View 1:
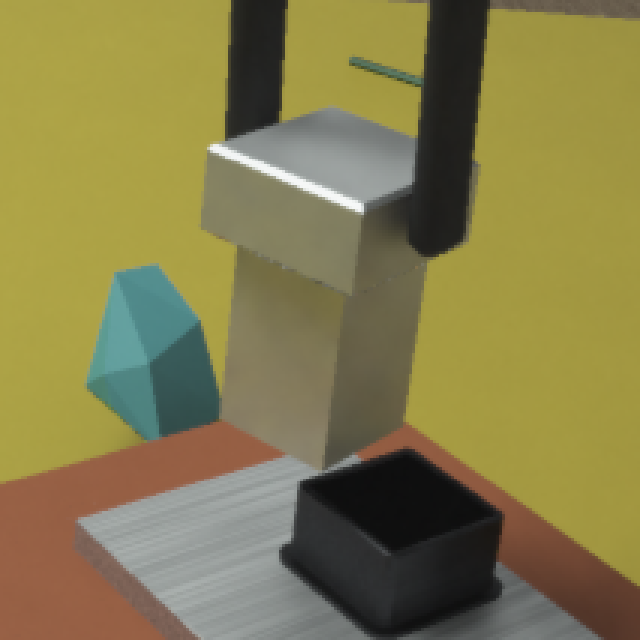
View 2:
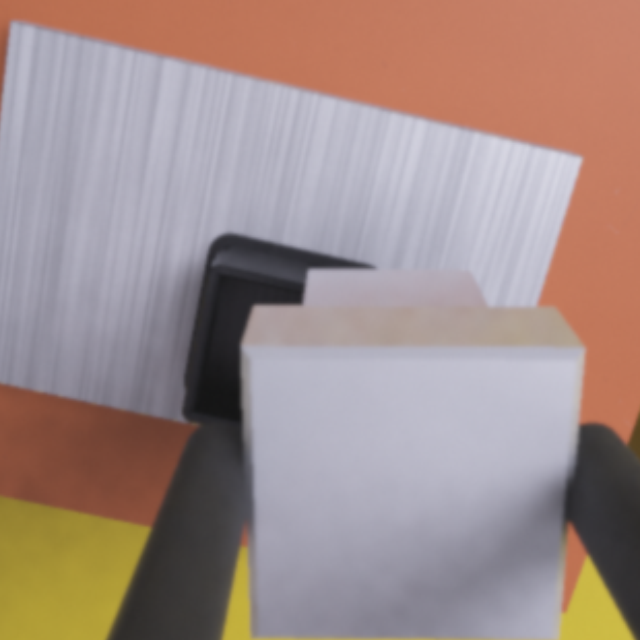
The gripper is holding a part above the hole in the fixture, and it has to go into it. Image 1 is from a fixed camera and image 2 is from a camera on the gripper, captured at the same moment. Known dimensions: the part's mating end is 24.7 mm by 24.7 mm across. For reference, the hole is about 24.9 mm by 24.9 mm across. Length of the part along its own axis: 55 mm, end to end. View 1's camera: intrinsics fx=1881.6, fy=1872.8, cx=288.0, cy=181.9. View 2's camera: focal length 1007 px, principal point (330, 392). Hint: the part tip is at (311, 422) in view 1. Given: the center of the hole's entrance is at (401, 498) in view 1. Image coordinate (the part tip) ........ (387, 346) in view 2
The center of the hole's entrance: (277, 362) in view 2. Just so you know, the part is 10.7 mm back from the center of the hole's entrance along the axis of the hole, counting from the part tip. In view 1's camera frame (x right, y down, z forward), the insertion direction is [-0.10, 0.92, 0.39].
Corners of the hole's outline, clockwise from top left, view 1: (308, 483), (408, 451), (494, 513), (393, 549)
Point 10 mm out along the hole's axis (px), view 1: (408, 452)
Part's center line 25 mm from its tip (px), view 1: (326, 304)
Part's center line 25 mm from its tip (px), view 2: (395, 403)
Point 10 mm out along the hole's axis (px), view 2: (273, 382)
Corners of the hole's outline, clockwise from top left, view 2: (218, 276), (366, 309), (332, 443), (192, 413)
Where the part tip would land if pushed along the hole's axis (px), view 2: (385, 327)
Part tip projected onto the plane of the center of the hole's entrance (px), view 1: (305, 470)

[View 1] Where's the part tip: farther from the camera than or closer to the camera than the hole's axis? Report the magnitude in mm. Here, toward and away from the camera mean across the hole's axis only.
4.9 mm farther

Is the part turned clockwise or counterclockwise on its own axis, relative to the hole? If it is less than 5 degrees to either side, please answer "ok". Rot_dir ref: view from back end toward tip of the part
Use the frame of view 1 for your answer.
Counterclockwise

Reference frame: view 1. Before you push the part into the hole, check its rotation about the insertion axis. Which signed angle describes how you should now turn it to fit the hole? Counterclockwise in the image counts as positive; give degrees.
-13°

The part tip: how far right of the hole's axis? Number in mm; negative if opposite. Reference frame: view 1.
-18.6

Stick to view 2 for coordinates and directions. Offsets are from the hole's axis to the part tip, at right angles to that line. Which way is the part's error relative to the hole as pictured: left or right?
Right
